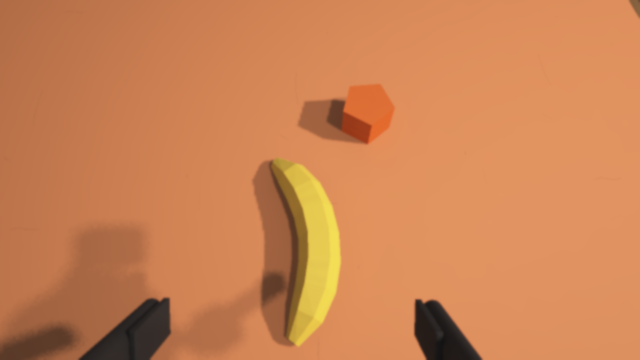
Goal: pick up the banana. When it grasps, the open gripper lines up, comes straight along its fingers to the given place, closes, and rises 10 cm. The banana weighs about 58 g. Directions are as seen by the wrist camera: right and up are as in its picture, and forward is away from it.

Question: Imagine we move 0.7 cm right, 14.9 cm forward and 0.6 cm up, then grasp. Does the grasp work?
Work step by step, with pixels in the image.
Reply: Open fingertips: (258, 236) and (374, 236)
Their height above the table: 1.2 cm
Way in: clear.
The fingers overlap it by 2.0 cm from their tips.
Width at the pads: 2.9 cm
Once gripped, the pads press on it about 15° from head-on.
Weight: about 58 g
Center of mass: (310, 236)
The pads can hold that.
Answer: Yes.

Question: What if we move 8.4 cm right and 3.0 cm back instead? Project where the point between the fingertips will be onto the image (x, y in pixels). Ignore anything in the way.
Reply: (596, 353)

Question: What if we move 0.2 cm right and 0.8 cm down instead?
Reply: (298, 339)
